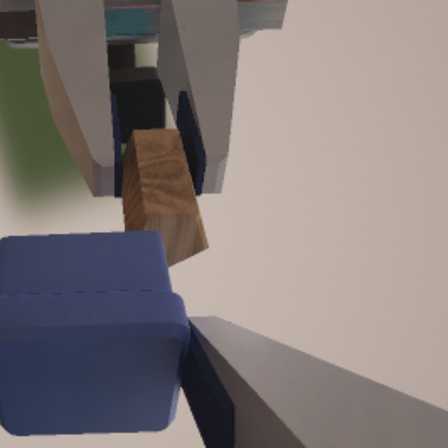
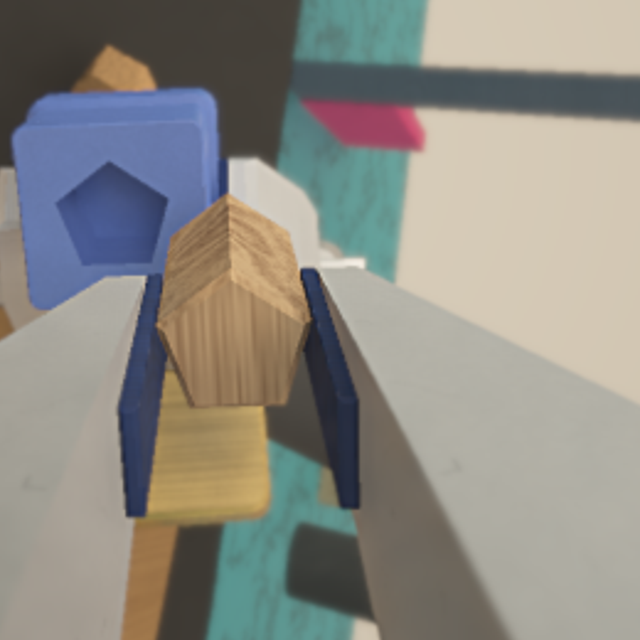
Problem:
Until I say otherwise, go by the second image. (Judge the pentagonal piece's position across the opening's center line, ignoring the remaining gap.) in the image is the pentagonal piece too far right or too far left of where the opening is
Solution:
too far right

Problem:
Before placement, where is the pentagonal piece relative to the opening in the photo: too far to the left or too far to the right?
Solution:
It's too far to the right.

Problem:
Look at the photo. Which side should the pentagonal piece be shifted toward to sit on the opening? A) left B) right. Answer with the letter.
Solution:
A

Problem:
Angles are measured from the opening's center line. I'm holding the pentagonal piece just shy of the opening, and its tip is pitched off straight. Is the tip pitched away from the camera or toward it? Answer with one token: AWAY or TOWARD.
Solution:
AWAY
